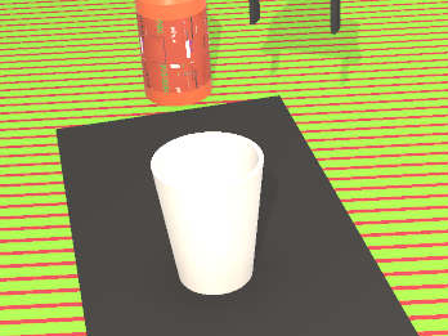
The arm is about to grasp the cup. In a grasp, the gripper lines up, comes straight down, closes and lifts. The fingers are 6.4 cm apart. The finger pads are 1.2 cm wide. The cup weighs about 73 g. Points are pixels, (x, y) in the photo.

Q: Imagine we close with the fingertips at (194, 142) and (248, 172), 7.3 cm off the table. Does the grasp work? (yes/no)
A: no
